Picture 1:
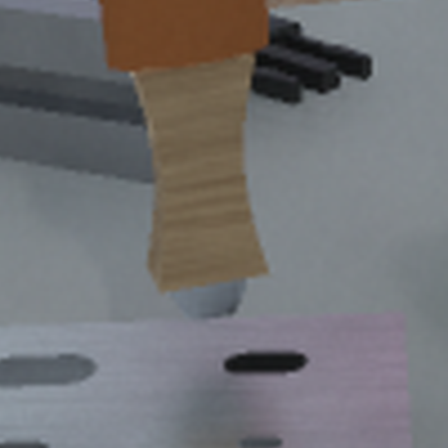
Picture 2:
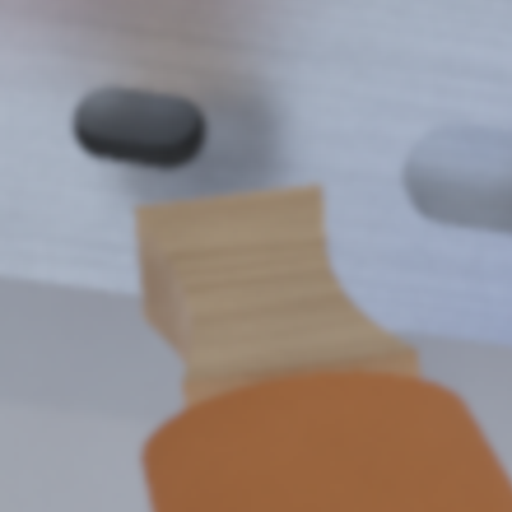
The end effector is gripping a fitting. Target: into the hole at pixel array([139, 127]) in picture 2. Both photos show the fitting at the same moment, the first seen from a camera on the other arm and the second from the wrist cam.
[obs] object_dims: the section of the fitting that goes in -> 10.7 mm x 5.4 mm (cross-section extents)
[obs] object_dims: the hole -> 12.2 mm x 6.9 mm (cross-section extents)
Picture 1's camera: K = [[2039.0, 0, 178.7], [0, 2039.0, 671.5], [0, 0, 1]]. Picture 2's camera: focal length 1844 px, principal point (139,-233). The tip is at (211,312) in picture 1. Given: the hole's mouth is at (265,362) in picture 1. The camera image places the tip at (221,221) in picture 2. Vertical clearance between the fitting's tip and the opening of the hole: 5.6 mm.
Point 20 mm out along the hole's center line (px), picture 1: (258,230)
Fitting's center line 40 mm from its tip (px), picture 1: (187,37)
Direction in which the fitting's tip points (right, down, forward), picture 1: [0.09, 0.81, 0.58]
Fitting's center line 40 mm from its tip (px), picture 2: (313,453)
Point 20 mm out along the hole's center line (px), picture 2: (161,216)
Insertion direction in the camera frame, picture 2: [-0.08, -0.15, 0.98]
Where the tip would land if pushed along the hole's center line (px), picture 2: (213,196)
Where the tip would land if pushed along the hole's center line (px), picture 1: (213,348)

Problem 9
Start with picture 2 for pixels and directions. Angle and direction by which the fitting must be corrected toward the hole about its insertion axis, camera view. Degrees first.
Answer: 15.3° clockwise

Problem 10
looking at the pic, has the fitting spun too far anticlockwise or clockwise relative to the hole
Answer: anticlockwise

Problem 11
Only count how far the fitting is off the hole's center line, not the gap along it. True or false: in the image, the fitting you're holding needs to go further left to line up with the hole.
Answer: True

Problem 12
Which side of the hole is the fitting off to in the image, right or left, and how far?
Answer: Right, 4.6 mm

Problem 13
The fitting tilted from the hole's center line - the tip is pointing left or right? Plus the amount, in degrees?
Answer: Left, 1.4°

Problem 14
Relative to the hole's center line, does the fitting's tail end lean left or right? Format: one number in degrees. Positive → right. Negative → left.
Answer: 1.4

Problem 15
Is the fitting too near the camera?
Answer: No

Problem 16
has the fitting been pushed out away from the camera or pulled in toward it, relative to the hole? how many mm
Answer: pushed out away from the camera, 8.1 mm

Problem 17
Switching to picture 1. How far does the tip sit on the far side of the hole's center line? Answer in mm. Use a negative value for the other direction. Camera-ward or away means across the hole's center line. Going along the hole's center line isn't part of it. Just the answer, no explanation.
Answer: 5.8

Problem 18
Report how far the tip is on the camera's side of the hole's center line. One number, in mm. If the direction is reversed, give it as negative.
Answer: -5.8
